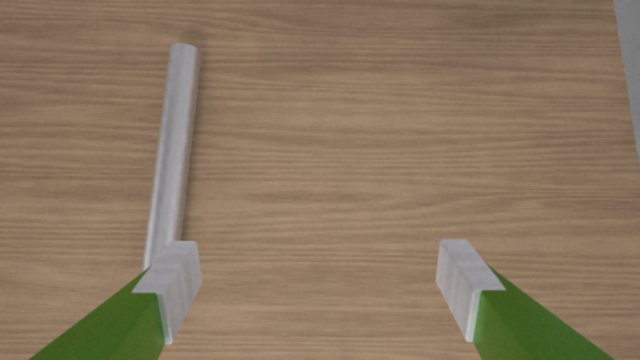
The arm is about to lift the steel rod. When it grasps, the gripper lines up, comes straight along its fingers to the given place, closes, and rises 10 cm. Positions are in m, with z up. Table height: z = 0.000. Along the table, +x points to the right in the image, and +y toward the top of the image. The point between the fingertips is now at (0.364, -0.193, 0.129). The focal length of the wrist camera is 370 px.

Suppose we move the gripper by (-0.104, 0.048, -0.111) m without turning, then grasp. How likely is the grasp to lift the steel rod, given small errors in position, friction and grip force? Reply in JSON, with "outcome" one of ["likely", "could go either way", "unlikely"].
{"outcome": "could go either way"}
